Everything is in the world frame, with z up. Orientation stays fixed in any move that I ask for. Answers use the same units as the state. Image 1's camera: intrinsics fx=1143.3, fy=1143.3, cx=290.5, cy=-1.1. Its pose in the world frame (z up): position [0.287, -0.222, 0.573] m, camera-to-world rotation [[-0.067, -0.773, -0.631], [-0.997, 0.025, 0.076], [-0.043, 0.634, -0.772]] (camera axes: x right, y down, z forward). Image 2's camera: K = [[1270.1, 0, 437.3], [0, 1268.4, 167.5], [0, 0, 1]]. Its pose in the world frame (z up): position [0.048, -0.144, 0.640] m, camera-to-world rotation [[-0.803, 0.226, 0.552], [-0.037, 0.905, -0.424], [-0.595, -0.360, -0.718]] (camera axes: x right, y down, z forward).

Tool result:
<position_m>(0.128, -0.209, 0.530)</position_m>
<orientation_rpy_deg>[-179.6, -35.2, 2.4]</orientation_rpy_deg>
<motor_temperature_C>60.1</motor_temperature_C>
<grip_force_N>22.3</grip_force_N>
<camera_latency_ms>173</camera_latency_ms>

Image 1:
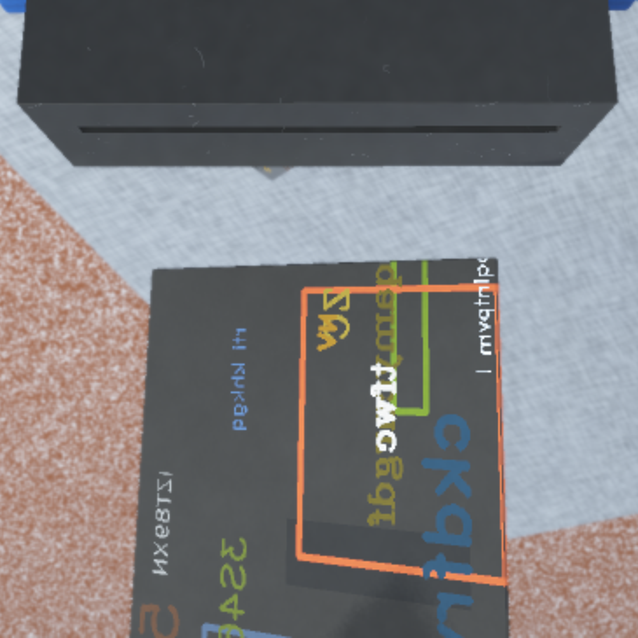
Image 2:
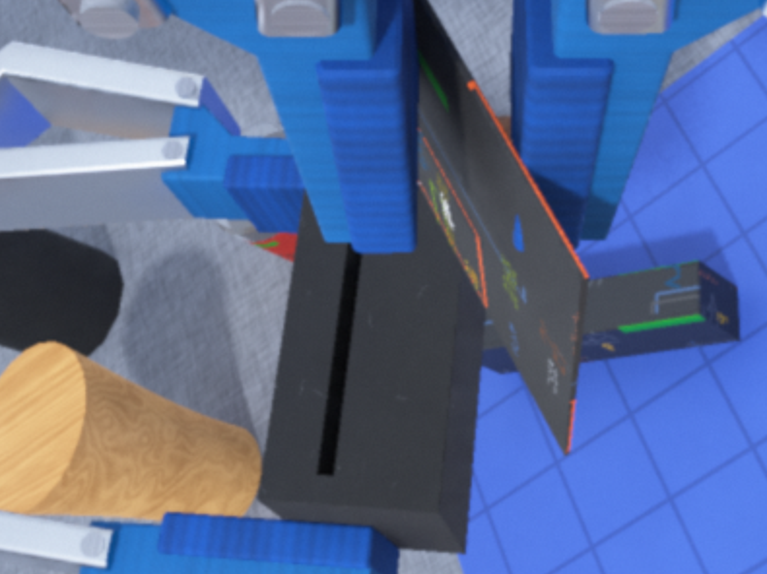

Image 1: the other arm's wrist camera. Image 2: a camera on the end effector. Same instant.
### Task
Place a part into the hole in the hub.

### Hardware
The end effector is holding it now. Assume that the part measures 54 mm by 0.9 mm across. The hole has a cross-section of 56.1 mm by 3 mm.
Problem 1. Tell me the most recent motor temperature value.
60.1 C
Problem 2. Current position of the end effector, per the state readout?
(0.128, -0.209, 0.530)
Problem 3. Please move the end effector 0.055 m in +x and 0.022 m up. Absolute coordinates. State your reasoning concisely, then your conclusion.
Now at (0.128, -0.209, 0.530)
Move by (0.055, 0.000, 0.022)
x: 0.128 + 0.055 = 0.183
y: -0.209 + 0.000 = -0.209
z: 0.530 + 0.022 = 0.552
Answer: (0.183, -0.209, 0.552)
